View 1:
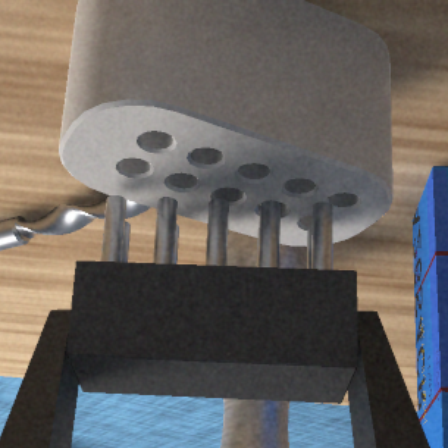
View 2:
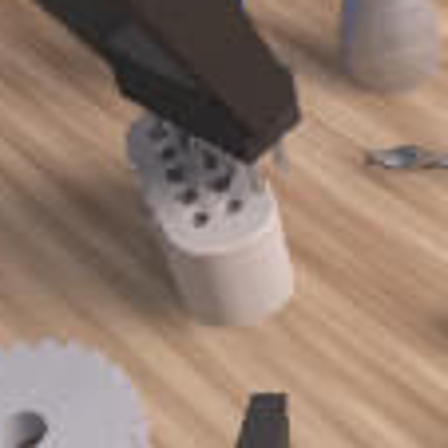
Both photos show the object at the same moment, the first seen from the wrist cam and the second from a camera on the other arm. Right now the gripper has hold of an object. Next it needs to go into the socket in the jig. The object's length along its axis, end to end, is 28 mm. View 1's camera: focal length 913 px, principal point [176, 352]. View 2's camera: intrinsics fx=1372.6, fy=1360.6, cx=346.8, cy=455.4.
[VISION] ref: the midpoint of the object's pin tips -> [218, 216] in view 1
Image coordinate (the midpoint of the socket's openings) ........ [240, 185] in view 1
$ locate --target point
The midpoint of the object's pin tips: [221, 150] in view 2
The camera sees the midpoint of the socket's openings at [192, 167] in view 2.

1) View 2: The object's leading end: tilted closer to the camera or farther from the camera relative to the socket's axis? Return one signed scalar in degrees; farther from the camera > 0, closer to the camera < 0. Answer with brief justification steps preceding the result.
If it were straight, the object would be seen about 48° from end-on
It's seen about 48° from end-on
Its tail end leans 48 - 48 = 0°
So: 0
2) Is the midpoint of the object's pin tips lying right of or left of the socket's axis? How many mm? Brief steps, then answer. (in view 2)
Leading end at [221, 150], socket at [192, 167]
Gap along the axis ≈ 1.7 mm
Pushed straight in, it lands at [222, 155]
Its miss has a component of 32.4 px right
Scale that way ≈ 4.32 px/mm
Offset = 32.4 / 4.32 = 7.5 mm
So: right, 7.5 mm
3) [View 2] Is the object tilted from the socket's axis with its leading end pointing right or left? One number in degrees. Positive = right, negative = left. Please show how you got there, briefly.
Leading end at [221, 150]
10 mm back along its center line: [212, 117]
If it were straight, that would be at [212, 117]
The difference has a component of 0.3 px left
At about 4.45 px/mm, that's 0.3 / 4.45 = 0.1 mm
Its tail end leans asin(0.1 / 10) = 1° that way, so its leading end points right
So: 1
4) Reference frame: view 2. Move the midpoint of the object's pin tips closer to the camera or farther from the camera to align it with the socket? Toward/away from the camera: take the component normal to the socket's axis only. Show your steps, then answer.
View 2: leading end at [221, 150], socket at [192, 167]
View 1: leading end at [218, 216], socket at [240, 185]
Let g be the gap along the axis, d the offset away from view 2's camera, and s the offset to the right in view 2
s ≈ 7.5 mm
In view 2 it looks 1.9 mm out along the axis: 0.73 g + 0.68 d - 0.01 s = 1.9
In view 1 it looks -3.3 mm across the axis (right is positive): 0.82 d - 0.57 s = -3.3
Solving: g = 1.6 mm, d = 1.2 mm
So: closer
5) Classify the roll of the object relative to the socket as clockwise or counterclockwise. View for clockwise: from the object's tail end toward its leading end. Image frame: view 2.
counterclockwise
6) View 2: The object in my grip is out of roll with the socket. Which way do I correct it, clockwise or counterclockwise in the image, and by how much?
Clockwise, by 28°.
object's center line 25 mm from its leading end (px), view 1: [211, 363]
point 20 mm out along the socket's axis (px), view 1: [235, 305]
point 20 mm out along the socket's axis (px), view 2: [172, 101]
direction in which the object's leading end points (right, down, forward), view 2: [0.13, 0.55, 0.83]
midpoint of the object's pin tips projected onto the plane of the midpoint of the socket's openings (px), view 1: [219, 207]
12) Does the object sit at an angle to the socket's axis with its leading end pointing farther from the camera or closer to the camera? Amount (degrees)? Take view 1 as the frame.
0 degrees
